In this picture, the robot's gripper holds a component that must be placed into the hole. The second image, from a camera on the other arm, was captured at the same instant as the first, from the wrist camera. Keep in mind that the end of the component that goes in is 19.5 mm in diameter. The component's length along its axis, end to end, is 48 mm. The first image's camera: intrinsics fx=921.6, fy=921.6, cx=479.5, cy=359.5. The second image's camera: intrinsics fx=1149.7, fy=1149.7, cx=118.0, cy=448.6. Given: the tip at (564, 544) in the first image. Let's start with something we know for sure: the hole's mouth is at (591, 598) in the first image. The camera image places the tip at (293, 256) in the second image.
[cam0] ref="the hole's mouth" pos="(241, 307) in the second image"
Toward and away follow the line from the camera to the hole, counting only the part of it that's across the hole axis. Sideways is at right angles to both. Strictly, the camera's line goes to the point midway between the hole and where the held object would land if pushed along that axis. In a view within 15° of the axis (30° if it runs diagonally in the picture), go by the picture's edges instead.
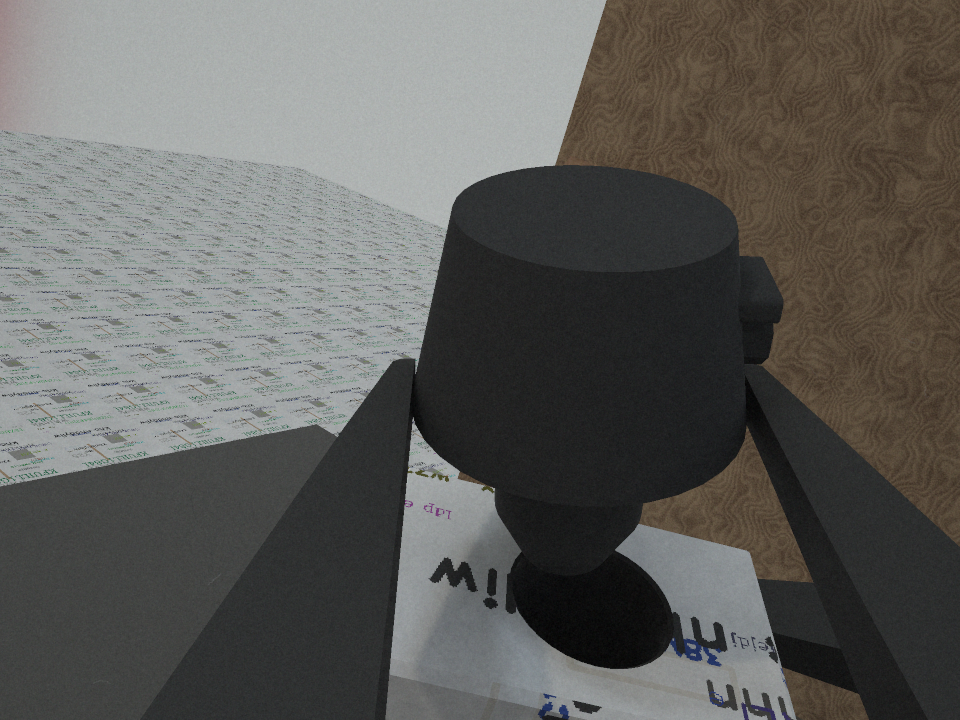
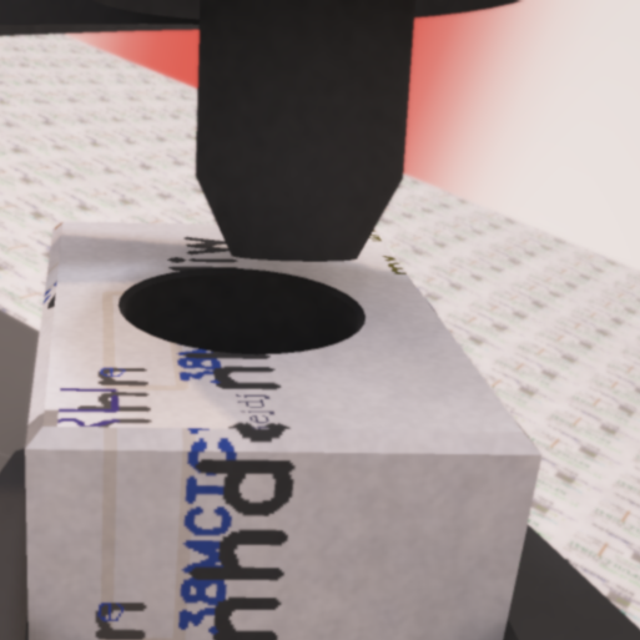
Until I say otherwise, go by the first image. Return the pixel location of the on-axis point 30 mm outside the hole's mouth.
(672, 421)

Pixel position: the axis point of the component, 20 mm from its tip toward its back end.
(574, 424)

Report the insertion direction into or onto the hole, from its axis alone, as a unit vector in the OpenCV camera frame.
[-0.26, 0.82, 0.50]

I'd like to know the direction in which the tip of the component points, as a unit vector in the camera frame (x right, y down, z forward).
[-0.02, 0.86, 0.51]

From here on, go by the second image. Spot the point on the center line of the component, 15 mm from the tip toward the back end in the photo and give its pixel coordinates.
(301, 94)

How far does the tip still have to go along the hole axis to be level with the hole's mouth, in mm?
3 mm

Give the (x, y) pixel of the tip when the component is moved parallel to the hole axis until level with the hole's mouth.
(290, 290)

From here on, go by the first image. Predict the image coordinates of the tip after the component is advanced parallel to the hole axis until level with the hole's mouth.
(556, 562)

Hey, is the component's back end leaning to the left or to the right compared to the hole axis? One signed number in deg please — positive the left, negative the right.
13

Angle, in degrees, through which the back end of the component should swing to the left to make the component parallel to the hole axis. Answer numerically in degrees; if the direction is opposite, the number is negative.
-13

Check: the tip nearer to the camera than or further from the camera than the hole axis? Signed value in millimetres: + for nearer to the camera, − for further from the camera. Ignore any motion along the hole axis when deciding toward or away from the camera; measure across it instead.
-4
